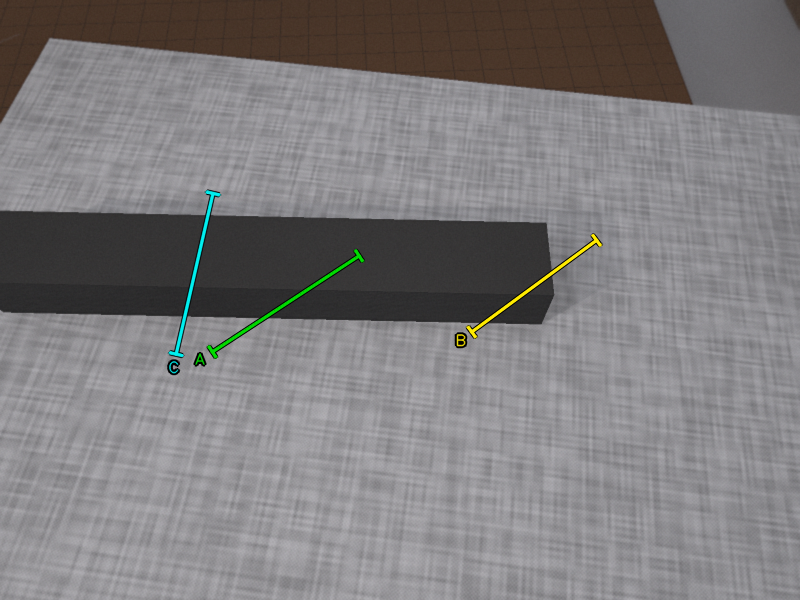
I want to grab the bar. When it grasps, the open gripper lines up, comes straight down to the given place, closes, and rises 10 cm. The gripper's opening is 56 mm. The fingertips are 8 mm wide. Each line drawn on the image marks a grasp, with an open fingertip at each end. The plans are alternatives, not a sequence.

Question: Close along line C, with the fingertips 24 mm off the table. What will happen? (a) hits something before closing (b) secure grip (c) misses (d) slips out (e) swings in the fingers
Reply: c

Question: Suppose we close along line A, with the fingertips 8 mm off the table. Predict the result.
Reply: A finger hits the bar on the way in.

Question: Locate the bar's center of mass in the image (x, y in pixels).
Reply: (272, 268)
